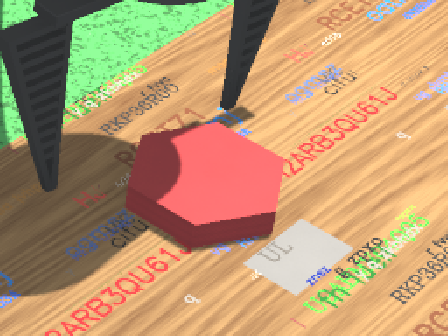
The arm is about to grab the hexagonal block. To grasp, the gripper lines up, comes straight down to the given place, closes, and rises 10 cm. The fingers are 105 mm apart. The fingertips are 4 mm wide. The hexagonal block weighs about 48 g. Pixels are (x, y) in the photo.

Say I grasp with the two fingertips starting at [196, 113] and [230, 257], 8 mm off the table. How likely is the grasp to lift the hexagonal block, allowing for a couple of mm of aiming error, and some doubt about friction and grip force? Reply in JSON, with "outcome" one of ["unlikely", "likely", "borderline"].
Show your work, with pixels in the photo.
Way in: clear.
The fingers overlap it by 6 mm from their tips.
Width at the pads: 69 mm
Once gripped, the pads press on it about 15° from head-on.
Weight: about 48 g
Center of mass: [205, 183], 4 mm horizontally from the middle of where it's gripped
The pads can hold that.
Answer: {"outcome": "likely"}
